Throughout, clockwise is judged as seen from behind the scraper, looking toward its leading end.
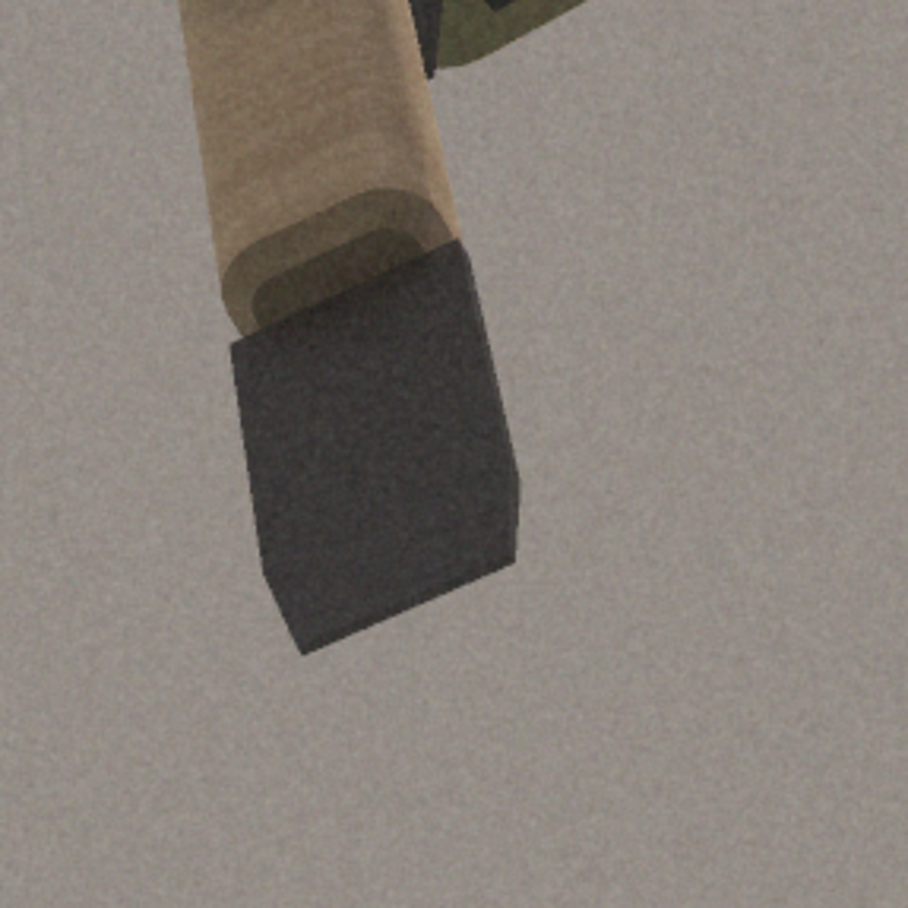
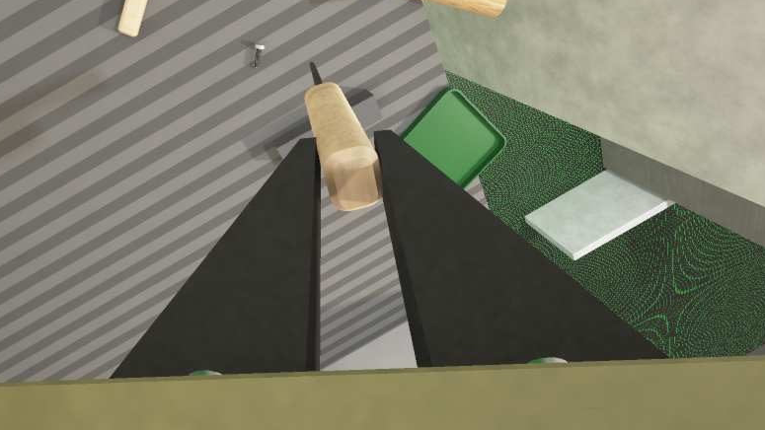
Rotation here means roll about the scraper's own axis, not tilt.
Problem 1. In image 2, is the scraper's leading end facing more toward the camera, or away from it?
Away
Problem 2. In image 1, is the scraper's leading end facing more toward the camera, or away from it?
Toward
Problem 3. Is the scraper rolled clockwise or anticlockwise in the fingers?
Anticlockwise
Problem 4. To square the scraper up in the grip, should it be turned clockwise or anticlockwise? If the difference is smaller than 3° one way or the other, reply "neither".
Clockwise
